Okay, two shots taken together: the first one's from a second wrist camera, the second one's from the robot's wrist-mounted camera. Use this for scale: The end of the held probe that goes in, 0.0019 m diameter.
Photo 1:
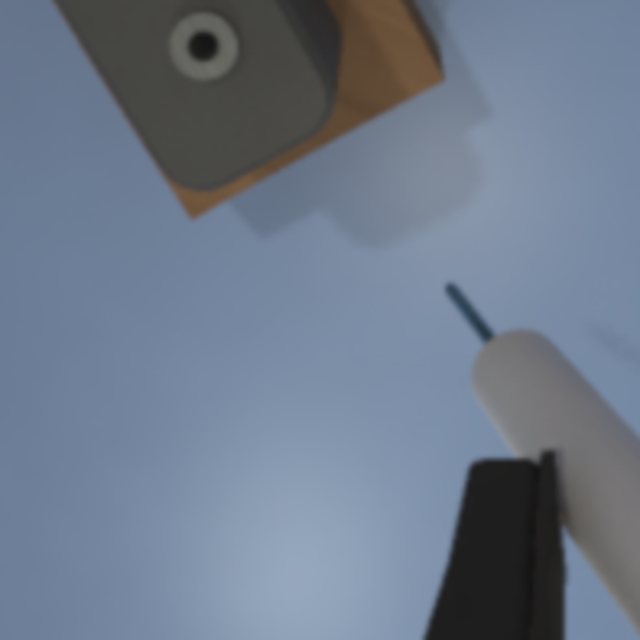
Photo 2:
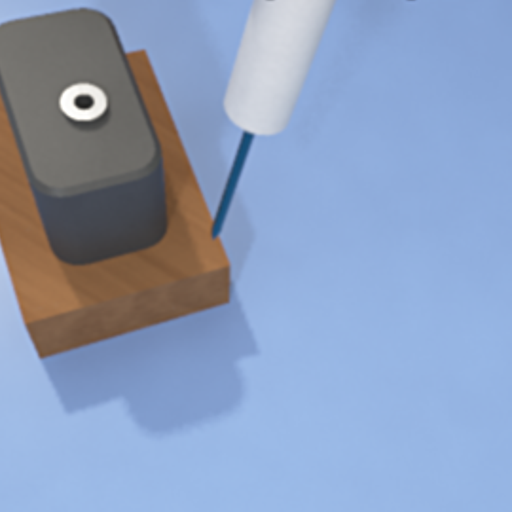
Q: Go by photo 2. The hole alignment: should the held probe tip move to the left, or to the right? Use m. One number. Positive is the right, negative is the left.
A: -0.0215
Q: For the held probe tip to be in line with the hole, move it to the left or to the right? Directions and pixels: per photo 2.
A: left
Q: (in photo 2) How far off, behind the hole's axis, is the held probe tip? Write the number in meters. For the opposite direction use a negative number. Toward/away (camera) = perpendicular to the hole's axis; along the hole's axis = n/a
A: -0.0390
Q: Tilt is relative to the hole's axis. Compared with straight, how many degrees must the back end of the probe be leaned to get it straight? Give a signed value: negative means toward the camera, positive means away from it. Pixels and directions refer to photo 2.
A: -5°
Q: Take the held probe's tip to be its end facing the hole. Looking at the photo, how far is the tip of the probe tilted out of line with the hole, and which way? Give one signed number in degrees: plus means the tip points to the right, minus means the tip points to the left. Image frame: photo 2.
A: -12°
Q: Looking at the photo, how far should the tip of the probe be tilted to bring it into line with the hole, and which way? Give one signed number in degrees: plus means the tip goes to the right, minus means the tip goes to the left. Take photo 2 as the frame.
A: 12°
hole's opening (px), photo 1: [203, 46]
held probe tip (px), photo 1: [447, 284]
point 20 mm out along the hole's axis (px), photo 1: [181, 91]
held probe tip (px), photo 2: [213, 239]
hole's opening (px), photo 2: [83, 101]
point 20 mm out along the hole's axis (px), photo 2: [70, 33]
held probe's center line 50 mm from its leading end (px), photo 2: [282, 37]
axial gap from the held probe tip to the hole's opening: 0.0078 m
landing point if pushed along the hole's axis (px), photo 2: [213, 258]
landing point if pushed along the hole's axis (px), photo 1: [444, 260]
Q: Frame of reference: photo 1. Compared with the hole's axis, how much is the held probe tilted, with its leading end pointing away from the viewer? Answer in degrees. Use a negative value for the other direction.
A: 9
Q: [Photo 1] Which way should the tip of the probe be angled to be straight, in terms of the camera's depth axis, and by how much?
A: Toward the camera, 9°
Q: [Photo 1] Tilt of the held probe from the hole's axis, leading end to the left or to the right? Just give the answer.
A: left
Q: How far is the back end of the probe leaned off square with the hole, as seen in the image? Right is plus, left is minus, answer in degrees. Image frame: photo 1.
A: 9°
